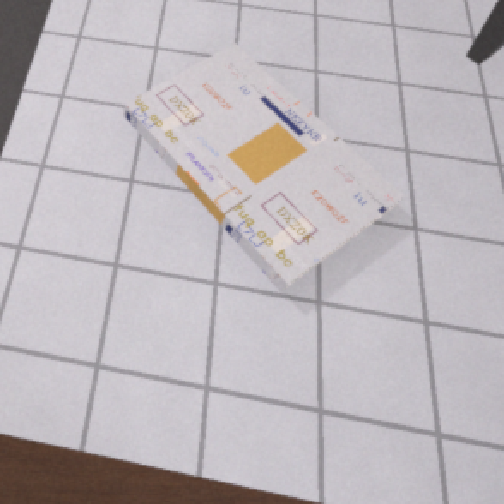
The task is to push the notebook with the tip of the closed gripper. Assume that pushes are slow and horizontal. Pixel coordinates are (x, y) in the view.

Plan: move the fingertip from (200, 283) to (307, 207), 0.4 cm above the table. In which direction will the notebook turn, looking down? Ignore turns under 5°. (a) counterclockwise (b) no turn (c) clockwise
a
